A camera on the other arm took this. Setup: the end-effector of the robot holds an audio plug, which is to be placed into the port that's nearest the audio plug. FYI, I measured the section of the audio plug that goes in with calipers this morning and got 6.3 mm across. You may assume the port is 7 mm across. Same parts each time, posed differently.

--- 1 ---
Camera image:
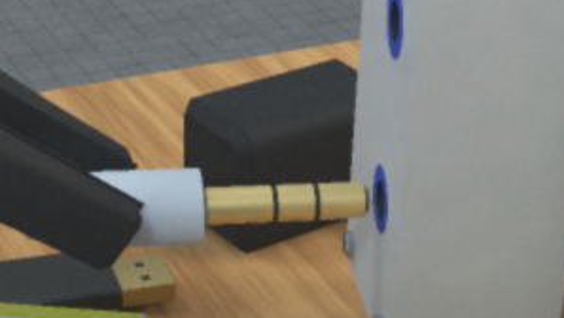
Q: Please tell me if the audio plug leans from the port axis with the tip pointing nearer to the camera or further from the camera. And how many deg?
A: 0°

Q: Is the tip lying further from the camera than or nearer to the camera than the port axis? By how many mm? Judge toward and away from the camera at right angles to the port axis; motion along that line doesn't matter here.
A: 0.0 mm

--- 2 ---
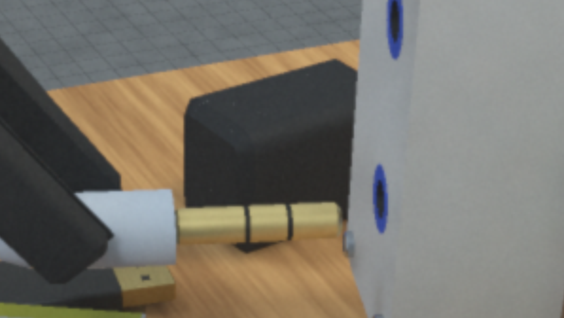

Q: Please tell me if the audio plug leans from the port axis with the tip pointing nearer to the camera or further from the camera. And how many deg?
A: 0°

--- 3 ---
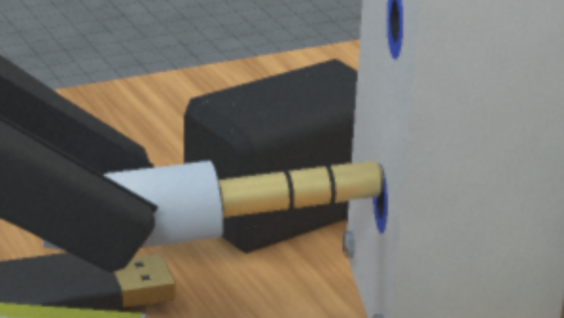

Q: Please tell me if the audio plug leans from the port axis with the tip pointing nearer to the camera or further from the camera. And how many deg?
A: 2° further

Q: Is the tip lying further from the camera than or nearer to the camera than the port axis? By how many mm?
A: 2.6 mm nearer

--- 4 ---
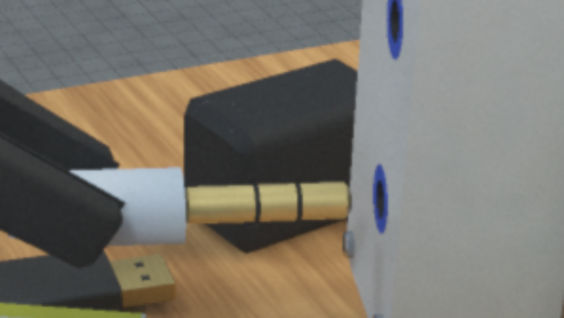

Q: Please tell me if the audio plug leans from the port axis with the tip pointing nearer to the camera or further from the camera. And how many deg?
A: 0°

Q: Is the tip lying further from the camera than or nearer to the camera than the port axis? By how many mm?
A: 0.0 mm
